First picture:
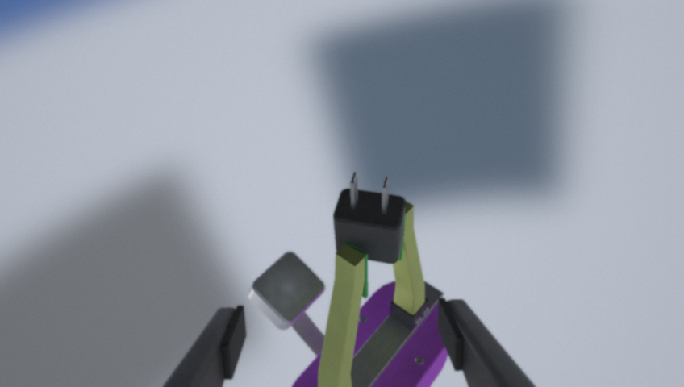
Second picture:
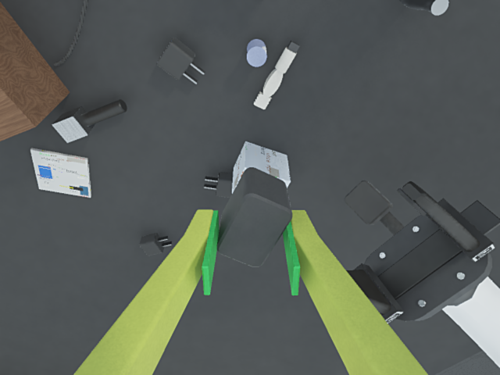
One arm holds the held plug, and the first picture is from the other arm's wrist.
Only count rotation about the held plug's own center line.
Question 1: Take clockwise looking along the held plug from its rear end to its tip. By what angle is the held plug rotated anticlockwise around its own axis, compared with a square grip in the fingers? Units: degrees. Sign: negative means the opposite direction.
-26
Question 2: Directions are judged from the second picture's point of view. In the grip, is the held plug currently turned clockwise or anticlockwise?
Clockwise
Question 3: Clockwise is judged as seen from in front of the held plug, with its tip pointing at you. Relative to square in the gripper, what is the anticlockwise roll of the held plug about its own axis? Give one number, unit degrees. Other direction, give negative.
26
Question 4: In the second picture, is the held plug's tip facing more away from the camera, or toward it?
Away
